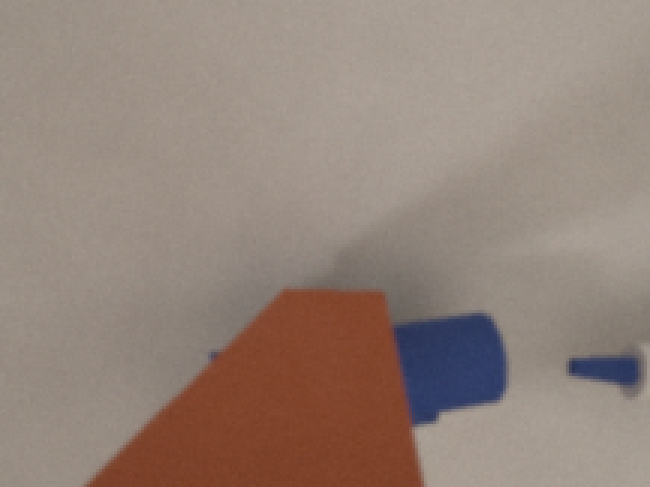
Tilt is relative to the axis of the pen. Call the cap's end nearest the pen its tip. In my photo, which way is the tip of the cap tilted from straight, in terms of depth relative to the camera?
Toward the camera
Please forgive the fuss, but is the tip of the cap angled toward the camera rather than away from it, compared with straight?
Yes
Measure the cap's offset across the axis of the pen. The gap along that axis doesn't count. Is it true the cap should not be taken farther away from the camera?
No
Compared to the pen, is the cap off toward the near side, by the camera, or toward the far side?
Toward the near side, 2.0 mm.
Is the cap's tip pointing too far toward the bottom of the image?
No
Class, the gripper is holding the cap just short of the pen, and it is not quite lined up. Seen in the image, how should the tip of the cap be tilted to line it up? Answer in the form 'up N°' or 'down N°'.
down 13°
